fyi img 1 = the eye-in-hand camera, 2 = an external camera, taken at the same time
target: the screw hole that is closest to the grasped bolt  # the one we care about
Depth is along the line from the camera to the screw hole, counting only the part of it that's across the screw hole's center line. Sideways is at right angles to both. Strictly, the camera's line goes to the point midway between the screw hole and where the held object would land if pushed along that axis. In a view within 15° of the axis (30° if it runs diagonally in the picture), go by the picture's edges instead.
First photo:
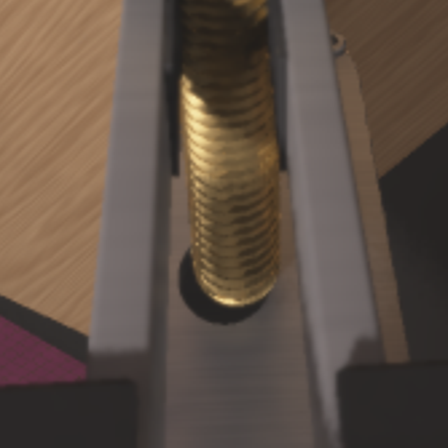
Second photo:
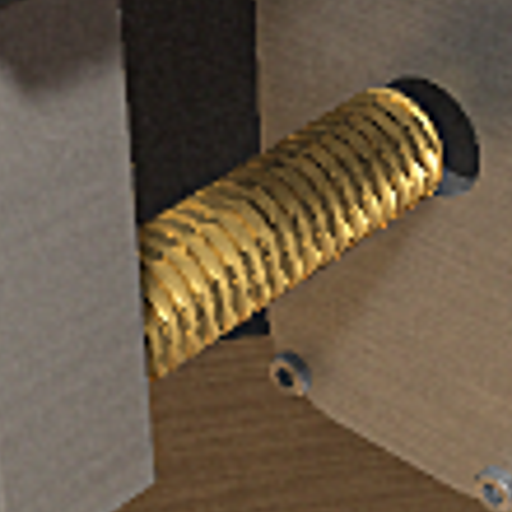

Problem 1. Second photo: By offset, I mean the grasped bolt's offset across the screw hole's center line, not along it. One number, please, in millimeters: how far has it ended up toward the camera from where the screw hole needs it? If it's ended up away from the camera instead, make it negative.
-2 mm

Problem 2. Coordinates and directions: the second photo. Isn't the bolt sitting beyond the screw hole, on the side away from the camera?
Yes

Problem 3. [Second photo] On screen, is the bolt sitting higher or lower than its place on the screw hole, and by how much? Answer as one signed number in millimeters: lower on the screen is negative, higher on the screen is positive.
+2 mm
